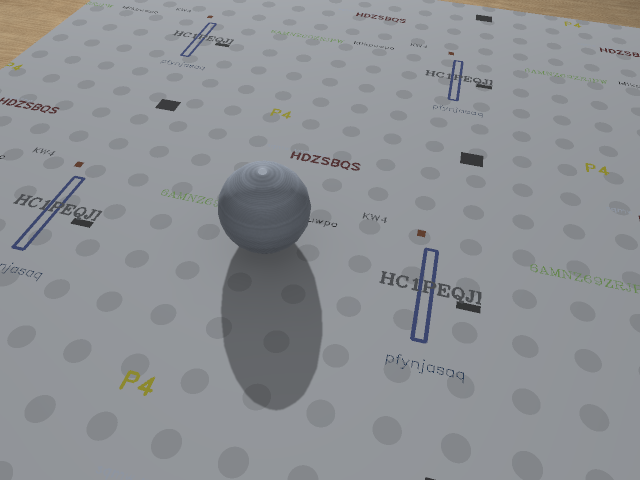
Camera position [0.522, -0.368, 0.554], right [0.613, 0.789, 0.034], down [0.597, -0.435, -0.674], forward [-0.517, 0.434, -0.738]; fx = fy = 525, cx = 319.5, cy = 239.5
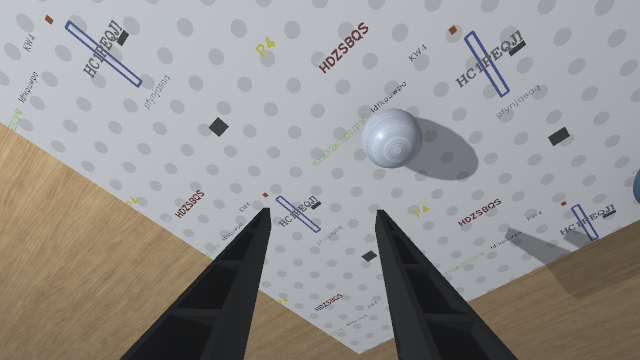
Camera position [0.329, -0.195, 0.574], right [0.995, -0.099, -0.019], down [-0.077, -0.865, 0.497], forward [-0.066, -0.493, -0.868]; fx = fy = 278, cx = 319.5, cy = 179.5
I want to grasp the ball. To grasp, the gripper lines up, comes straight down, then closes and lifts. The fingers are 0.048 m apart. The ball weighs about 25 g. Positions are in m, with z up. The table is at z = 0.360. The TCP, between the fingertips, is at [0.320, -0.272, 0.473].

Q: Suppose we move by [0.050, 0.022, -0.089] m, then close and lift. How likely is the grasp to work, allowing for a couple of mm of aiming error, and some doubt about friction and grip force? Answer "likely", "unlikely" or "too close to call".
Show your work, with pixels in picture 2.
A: Open fingertips: [358, 107] and [428, 108]
Their height above the table: 0.024 m
Way in: clear.
The fingers overlap it by 0.010 m from their tips.
They meet a corner or a slope.
That's too steep for friction to hold.
Answer: unlikely

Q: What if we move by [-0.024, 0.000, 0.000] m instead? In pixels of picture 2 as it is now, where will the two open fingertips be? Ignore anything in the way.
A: [219, 220] and [322, 222]

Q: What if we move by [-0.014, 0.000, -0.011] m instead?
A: [247, 206] and [344, 207]

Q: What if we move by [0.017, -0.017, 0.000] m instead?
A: [312, 242] and [412, 244]

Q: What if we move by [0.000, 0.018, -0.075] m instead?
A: [285, 125] and [358, 126]

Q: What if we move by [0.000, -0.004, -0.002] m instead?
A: [272, 221] and [375, 223]

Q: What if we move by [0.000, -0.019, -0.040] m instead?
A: [287, 201] and [365, 202]

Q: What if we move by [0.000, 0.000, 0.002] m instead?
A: [270, 219] and [376, 221]

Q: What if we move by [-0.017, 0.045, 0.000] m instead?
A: [204, 127] and [329, 129]
